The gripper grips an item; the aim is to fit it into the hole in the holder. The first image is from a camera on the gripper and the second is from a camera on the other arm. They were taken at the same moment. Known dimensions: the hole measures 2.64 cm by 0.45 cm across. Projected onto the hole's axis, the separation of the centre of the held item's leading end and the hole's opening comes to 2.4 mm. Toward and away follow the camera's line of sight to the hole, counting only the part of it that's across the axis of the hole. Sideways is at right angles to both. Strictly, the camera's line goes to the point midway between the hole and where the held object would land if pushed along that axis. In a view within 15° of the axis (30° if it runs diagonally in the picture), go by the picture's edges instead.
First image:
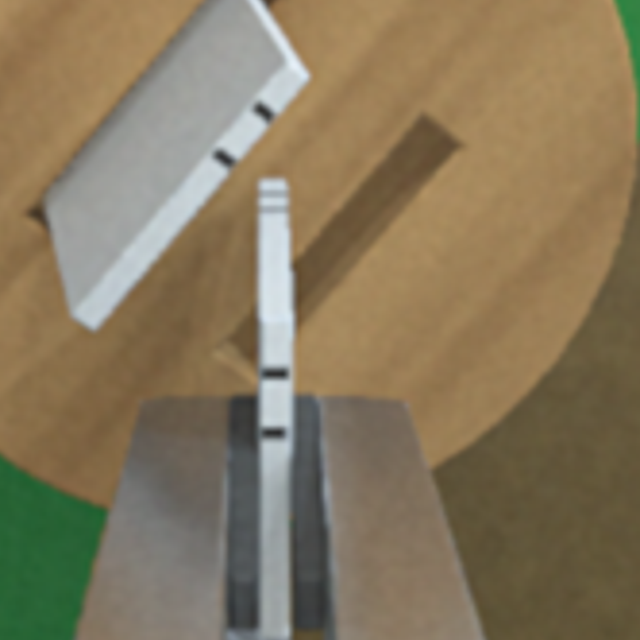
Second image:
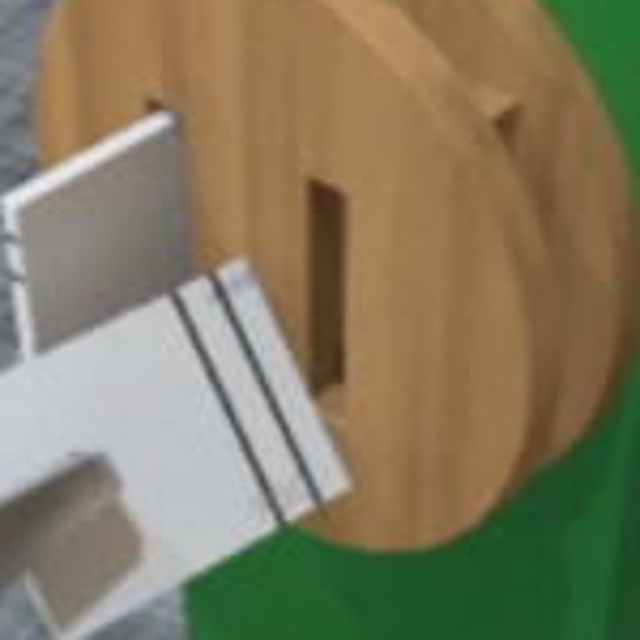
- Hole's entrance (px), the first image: (338, 251)
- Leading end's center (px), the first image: (272, 318)
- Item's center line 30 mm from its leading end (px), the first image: (274, 472)
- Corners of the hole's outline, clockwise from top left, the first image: (423, 116), (461, 148), (257, 379), (218, 352)
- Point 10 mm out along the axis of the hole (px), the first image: (366, 301)
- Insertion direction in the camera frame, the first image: [-0.22, -0.44, 0.87]
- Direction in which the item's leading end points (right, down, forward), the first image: [-0.03, -0.37, 0.93]
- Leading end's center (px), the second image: (294, 373)
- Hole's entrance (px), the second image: (324, 306)
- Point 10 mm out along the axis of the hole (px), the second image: (250, 357)
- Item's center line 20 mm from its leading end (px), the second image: (117, 466)
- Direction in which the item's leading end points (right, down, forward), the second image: [0.80, -0.42, 0.42]
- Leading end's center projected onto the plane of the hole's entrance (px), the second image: (311, 362)
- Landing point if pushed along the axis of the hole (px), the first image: (266, 306)
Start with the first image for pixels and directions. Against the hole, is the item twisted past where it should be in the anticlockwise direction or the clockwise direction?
anticlockwise
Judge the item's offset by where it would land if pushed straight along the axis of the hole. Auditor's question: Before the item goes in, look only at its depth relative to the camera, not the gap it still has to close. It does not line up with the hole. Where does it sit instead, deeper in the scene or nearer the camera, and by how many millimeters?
Deeper in the scene, 1.6 mm
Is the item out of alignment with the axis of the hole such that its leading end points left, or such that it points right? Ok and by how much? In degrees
Right, 7°
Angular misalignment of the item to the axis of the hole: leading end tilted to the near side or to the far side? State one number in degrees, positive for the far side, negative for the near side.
+9
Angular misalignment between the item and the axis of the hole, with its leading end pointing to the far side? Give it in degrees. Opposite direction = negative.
+9
